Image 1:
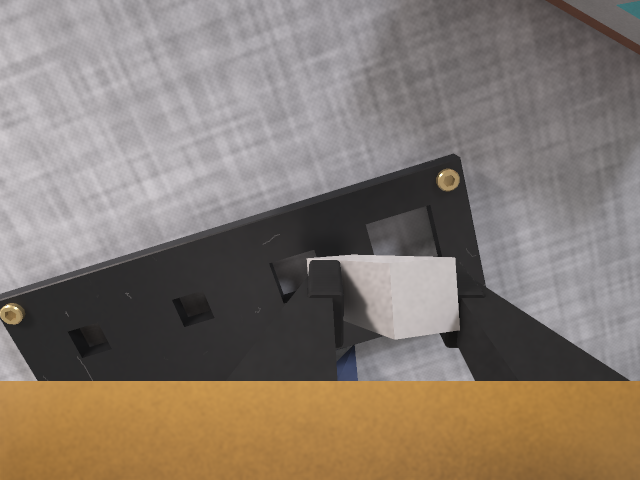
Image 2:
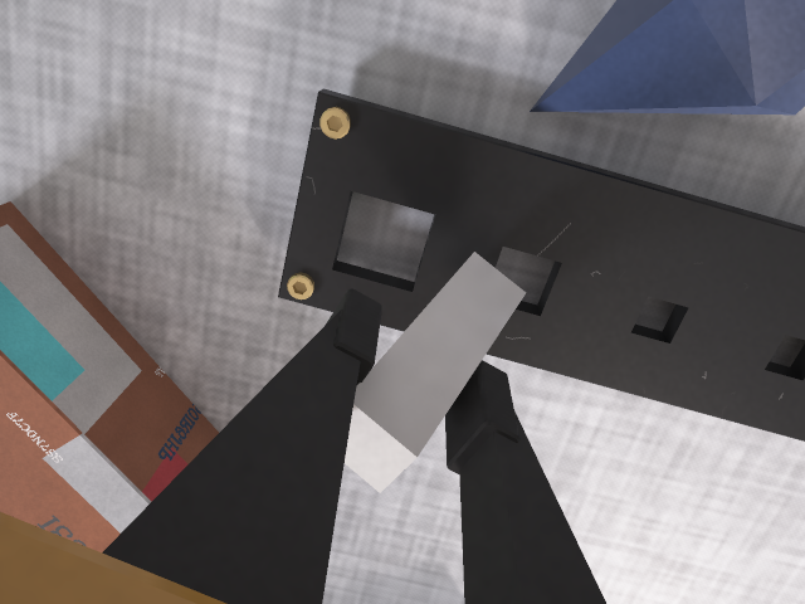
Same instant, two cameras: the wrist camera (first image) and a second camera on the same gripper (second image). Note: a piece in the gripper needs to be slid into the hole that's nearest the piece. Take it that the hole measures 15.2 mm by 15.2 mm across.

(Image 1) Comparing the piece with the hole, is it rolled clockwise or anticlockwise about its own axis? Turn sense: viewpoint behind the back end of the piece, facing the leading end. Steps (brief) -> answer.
Across its leading end, its midline runs from [330, 256] to [333, 305]
Matched to the hole, that would run from [323, 258] to [339, 303]
So it's rolled about 17° clockwise
Answer: Clockwise

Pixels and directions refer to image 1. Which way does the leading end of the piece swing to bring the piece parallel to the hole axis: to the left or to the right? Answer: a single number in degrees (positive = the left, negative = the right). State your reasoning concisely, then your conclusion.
Leading end at [331, 280]
50 mm back along its center line: [414, 295]
If it were straight, that would be at [353, 380]
The difference has a component of 72.0 px to the right
At about 4.81 px/mm, that's 72.0 / 4.81 = 15.0 mm
Its back end leans asin(15.0 / 50) = 17° that way, so its leading end points to the left
Answer: -17

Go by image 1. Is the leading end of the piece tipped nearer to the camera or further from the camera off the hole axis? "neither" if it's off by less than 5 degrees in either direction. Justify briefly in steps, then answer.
Leading end at [331, 280]
50 mm back along its center line: [414, 295]
If it were straight, that would be at [353, 380]
The difference has a component of 63.1 px nearer to the camera
At about 4.18 px/mm, that's 63.1 / 4.18 = 15.1 mm
Its back end leans asin(15.1 / 50) = 18° that way, so its leading end points further from the camera
Answer: Further

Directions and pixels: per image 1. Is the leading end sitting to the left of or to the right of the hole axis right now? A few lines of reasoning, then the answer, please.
Leading end at [331, 280], hole at [298, 277]
Gap along the axis ≈ 11.7 mm
Pushed straight in, it lands at [328, 265]
Its miss has a component of 31.1 px to the right
Scale that way ≈ 3.06 px/mm
Offset = 31.1 / 3.06 = 10.2 mm
Answer: Right

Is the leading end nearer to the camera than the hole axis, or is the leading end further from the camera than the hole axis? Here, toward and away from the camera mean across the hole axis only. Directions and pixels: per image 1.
Nearer

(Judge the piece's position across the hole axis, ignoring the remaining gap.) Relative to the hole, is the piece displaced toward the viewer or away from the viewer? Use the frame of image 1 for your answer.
Toward the viewer
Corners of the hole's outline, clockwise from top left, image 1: [268, 263], [314, 249], [327, 290], [283, 303]
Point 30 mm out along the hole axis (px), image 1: [301, 322]
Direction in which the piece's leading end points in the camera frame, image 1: [-0.32, 0.02, 0.95]
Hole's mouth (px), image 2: [522, 282]
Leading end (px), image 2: [483, 292]
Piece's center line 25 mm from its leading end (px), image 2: [437, 351]
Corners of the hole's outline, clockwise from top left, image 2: [502, 246], [562, 262], [540, 316], [483, 300]
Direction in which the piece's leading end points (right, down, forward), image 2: [0.47, -0.50, 0.73]
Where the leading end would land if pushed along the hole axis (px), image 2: [481, 273]
